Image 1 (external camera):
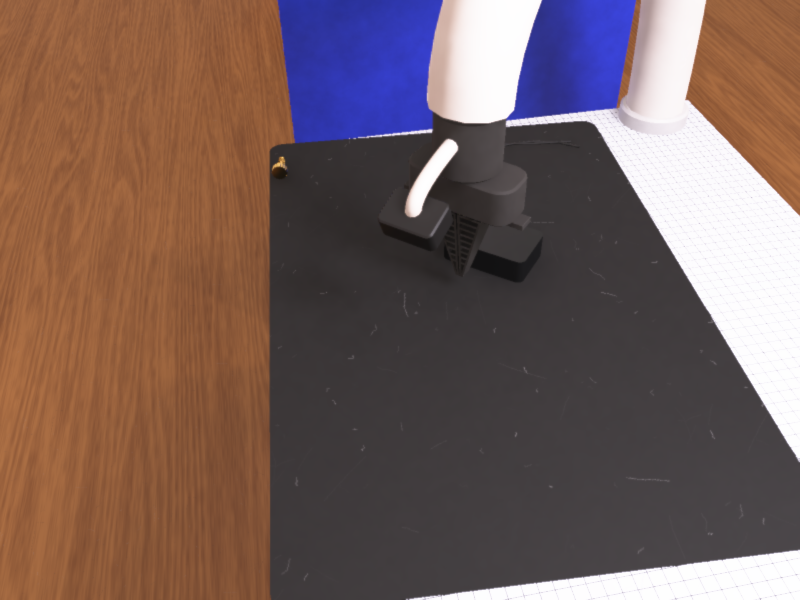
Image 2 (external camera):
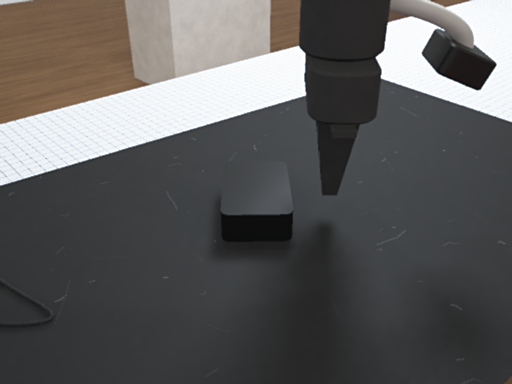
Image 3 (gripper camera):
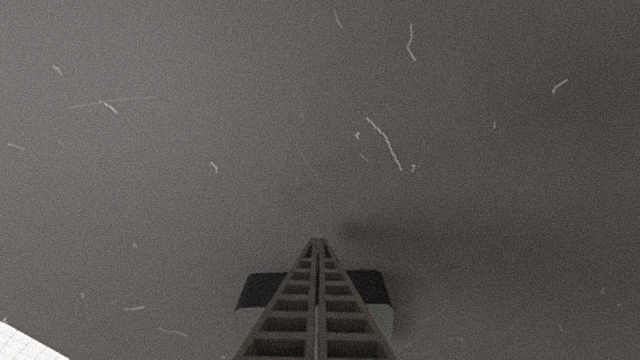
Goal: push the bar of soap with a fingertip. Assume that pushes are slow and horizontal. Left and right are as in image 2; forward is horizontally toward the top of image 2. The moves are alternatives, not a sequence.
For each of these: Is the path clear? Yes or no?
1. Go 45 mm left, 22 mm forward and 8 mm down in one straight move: No
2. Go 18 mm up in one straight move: Yes
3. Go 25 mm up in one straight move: Yes
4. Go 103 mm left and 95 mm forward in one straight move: No
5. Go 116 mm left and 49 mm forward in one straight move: No
